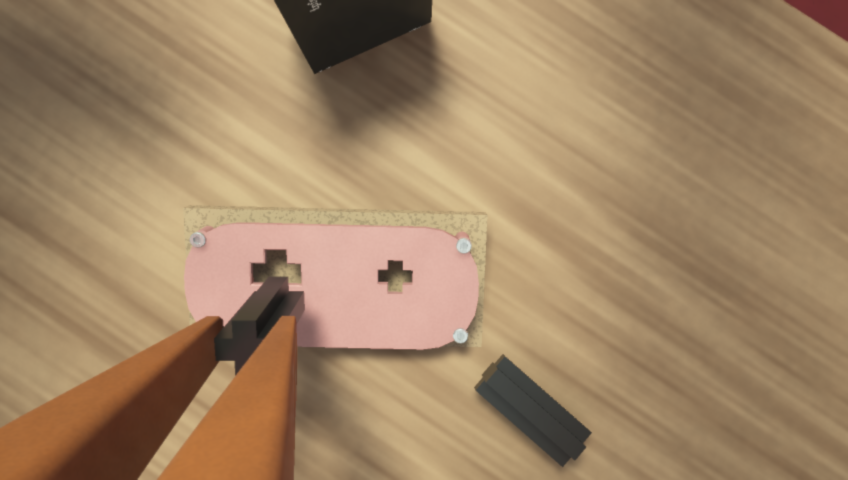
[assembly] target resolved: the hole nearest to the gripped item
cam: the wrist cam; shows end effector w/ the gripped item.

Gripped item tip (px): (279, 300)
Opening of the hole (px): (276, 274)
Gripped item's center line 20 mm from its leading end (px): (264, 323)
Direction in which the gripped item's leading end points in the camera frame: [0.00, -0.22, 0.98]
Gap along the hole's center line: 15.3 mm
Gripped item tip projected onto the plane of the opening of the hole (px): (289, 286)
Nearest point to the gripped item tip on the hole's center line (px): (264, 287)
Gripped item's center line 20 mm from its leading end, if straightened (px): (264, 322)
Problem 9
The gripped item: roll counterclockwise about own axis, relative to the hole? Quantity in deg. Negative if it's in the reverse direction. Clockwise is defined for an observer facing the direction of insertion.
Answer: 1
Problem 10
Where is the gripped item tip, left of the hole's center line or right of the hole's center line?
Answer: Right
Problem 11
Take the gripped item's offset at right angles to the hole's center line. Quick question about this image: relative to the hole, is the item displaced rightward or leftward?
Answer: It's displaced rightward.
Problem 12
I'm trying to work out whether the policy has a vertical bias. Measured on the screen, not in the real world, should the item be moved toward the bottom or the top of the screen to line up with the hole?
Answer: Top
